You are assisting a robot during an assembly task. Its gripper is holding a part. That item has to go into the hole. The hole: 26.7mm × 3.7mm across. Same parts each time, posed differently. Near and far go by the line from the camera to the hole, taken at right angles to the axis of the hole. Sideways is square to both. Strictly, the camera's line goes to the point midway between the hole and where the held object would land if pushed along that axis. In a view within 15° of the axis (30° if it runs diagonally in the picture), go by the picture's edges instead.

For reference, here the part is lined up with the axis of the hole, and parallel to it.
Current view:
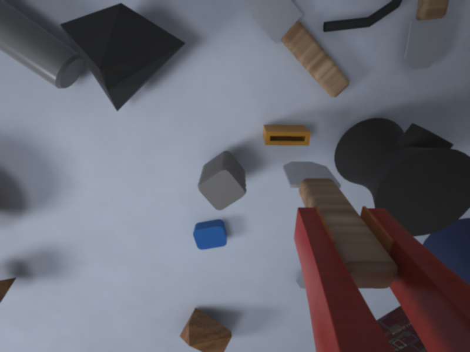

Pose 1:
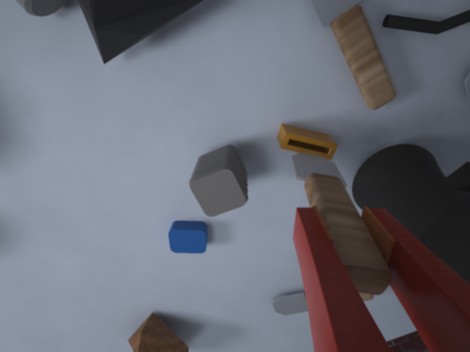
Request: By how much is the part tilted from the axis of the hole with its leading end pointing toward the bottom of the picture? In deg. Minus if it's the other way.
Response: -3
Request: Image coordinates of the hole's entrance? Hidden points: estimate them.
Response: x=309, y=146
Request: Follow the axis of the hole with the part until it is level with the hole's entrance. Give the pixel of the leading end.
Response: x=306, y=148

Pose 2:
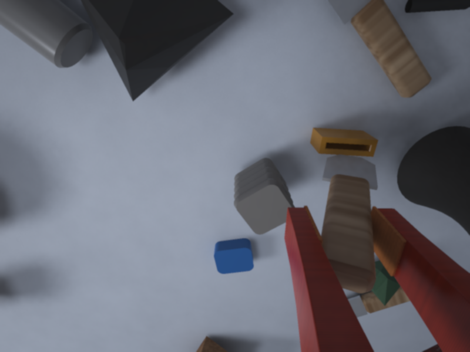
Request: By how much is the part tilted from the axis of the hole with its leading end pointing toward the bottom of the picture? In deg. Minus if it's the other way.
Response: -5
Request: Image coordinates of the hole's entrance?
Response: x=348, y=147
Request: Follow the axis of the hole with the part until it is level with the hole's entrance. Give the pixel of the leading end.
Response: x=344, y=151

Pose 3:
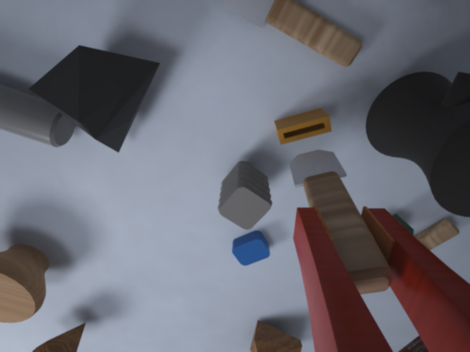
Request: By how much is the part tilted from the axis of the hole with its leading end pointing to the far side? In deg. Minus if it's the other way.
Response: -2
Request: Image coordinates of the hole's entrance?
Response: x=304, y=130
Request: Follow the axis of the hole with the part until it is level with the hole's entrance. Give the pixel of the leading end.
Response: x=301, y=139
